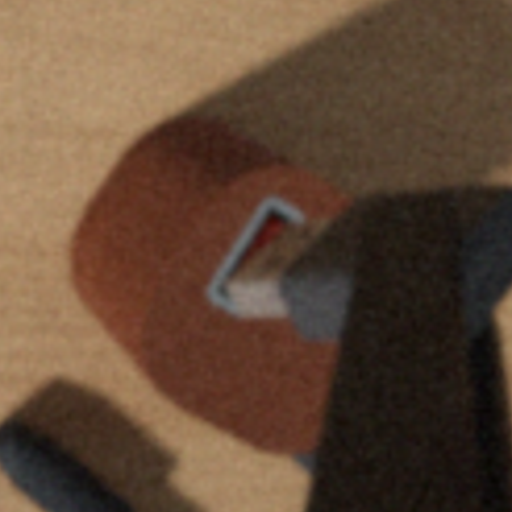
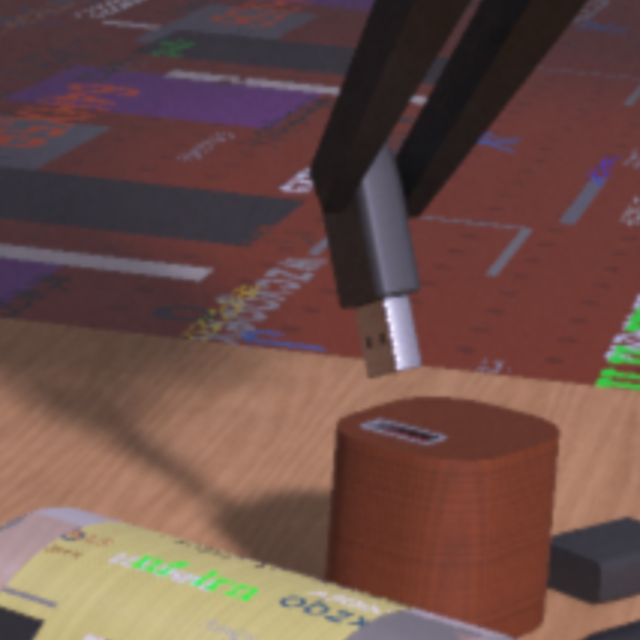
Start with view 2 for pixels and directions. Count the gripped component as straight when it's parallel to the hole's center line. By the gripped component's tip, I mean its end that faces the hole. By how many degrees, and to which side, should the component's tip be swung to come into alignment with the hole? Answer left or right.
15 degrees, left
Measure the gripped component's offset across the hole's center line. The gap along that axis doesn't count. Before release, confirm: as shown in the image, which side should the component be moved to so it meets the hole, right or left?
Right
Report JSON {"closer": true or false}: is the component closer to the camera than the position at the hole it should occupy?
{"closer": true}
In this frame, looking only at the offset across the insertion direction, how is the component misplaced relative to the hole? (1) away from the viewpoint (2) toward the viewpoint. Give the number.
2
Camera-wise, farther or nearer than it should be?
Nearer
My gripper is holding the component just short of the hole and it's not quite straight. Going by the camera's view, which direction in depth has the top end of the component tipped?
Away from the camera
